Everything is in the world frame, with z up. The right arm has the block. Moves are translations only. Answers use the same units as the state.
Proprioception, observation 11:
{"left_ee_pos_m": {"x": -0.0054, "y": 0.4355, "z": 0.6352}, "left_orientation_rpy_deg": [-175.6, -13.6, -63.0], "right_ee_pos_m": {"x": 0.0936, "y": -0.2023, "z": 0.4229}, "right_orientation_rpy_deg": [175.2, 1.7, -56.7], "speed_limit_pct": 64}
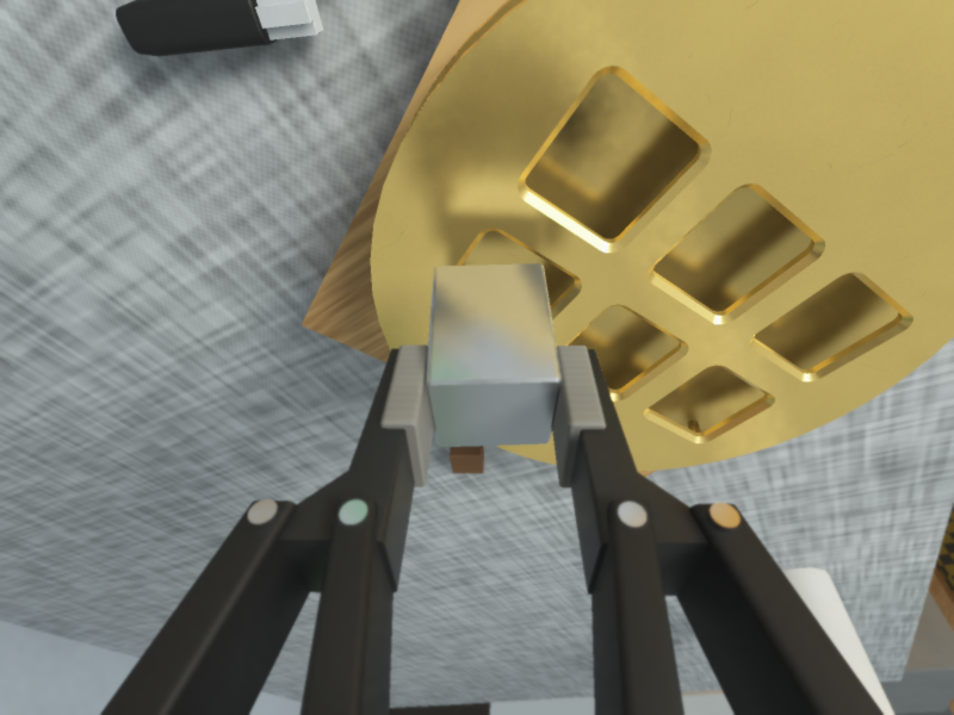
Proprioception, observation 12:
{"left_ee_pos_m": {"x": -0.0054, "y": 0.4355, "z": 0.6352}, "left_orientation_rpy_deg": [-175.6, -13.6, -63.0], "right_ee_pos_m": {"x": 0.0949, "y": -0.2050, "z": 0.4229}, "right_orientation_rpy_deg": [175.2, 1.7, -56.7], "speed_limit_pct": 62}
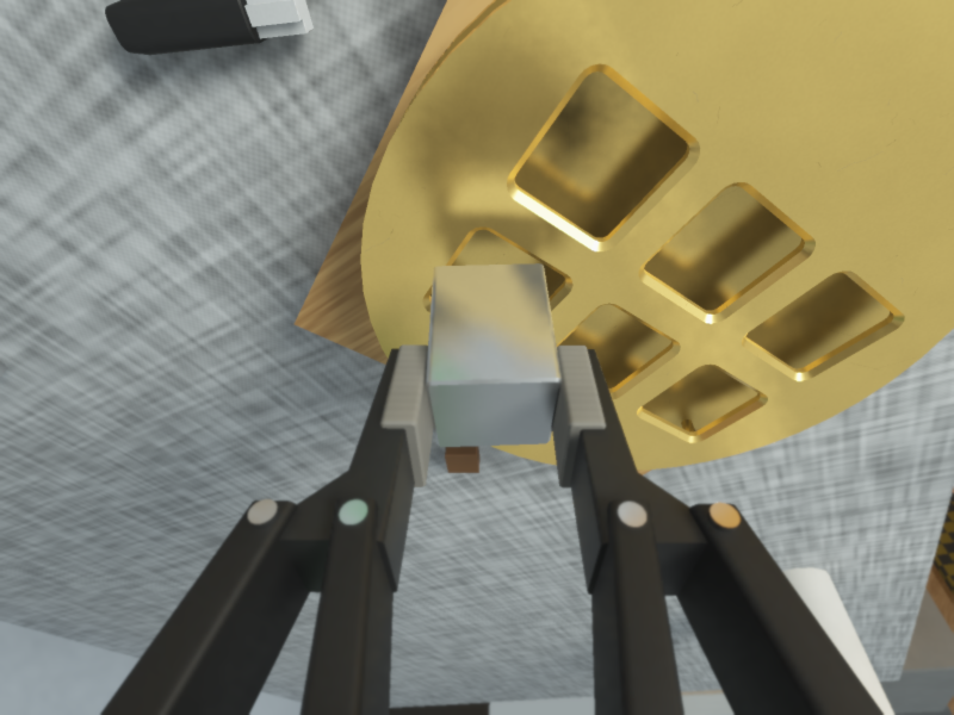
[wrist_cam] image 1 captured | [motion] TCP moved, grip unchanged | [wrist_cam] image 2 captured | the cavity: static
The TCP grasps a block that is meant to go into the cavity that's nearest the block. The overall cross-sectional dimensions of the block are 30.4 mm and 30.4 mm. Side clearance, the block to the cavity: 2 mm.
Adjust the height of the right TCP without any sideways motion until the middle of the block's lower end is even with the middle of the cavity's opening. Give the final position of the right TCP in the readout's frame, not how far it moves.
{"x": 0.0949, "y": -0.2050, "z": 0.4106}

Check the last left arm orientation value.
[-175.6, -13.6, -63.0]

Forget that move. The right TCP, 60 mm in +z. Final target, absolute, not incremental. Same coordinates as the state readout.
{"x": 0.0949, "y": -0.2050, "z": 0.4829}

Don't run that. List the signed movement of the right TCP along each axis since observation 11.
{"x": 0.0013, "y": -0.0027, "z": 0.0000}
